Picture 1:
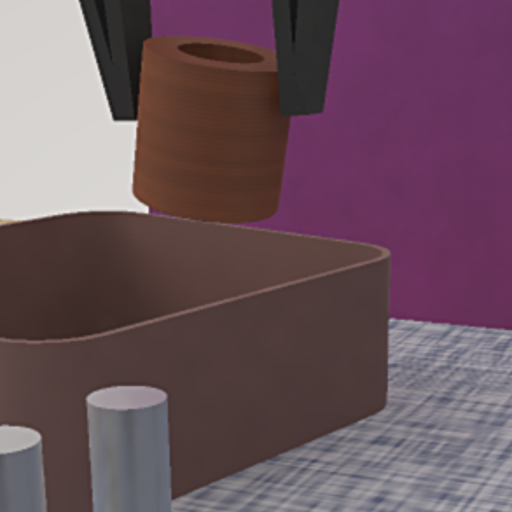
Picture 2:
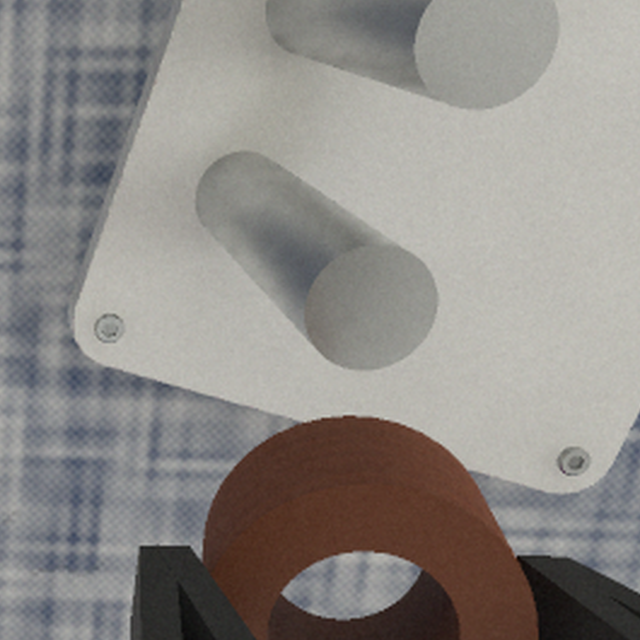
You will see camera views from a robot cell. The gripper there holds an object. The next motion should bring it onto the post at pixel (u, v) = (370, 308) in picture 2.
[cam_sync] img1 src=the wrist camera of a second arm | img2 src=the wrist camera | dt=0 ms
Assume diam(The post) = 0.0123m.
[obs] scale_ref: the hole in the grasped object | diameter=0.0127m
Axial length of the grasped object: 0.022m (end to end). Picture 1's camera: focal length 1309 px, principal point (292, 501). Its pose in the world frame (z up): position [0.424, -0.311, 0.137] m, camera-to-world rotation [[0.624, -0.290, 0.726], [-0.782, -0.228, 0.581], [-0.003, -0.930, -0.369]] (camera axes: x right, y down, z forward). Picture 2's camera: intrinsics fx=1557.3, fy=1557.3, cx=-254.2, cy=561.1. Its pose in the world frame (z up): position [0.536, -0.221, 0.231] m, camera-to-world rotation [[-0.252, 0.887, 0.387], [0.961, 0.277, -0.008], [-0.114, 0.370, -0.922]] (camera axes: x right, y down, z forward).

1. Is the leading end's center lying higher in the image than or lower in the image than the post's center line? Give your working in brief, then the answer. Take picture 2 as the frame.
Leading end at (343, 547), post at (370, 308)
Gap along the axis ≈ 28.1 mm
Pushed straight on, it lands at (275, 445)
Its miss has a component of 140.0 px toward the bottom of the picture
Scale that way ≈ 10.06 px/mm
Offset = 140.0 / 10.06 = 13.9 mm
Final answer: lower
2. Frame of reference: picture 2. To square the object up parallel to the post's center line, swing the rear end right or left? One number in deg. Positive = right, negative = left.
+10
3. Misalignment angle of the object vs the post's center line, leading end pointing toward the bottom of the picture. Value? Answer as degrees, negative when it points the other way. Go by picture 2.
+3
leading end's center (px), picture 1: (205, 200)
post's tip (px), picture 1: (127, 397)
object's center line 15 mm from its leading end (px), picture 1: (216, 100)
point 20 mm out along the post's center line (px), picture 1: (120, 267)
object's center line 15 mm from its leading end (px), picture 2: (355, 606)
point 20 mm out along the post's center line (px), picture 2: (431, 360)
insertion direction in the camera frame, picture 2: [0.11, -0.37, 0.92]
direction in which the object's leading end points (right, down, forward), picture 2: [0.29, -0.30, 0.91]
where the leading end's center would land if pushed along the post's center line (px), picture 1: (210, 378)
